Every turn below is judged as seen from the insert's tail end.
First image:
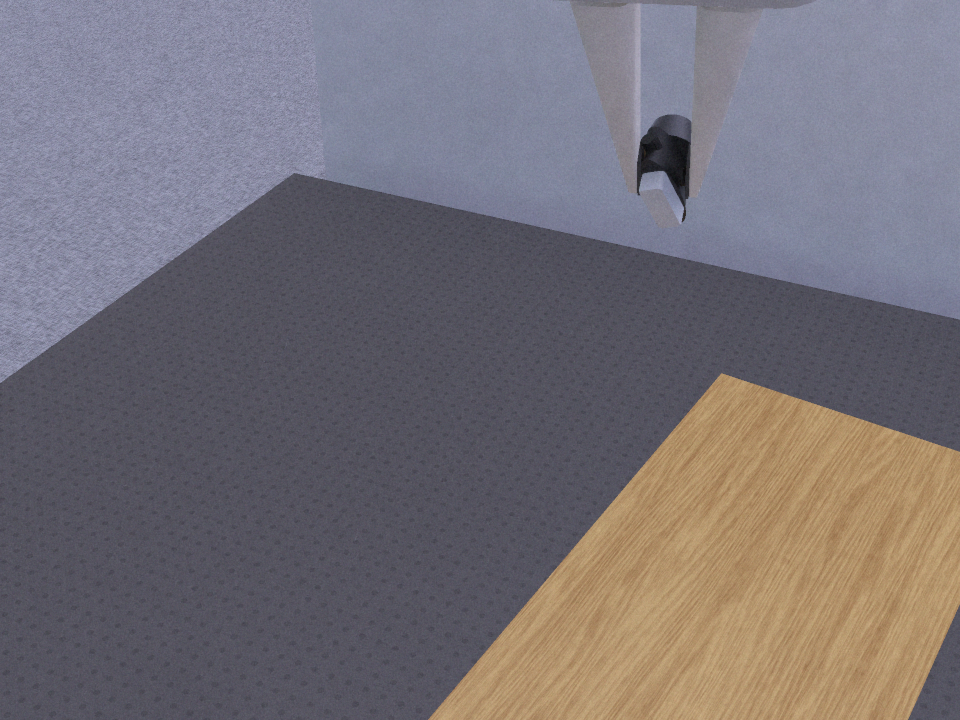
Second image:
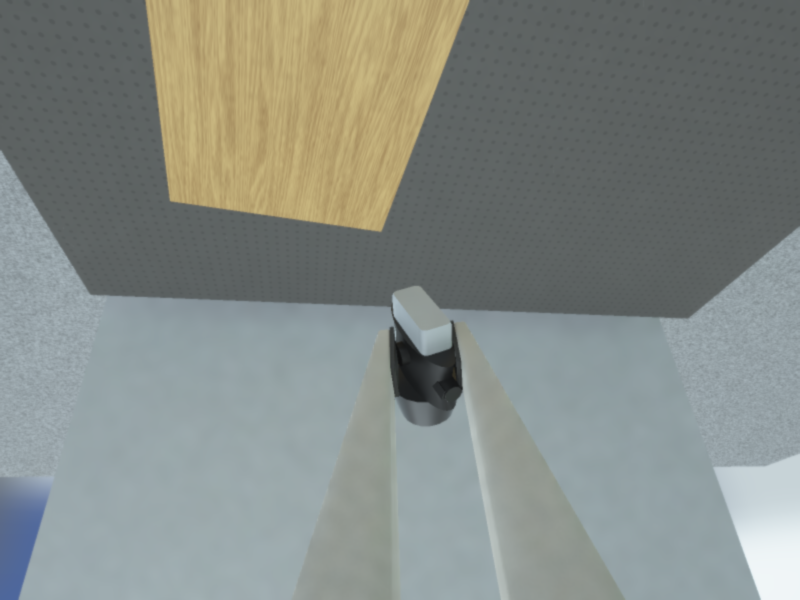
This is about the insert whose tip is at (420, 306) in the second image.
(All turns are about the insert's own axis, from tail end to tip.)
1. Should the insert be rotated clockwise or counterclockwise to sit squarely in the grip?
counterclockwise

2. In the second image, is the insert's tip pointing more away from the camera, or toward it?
toward

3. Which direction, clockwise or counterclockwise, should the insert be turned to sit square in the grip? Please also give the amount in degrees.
counterclockwise, 21 deg
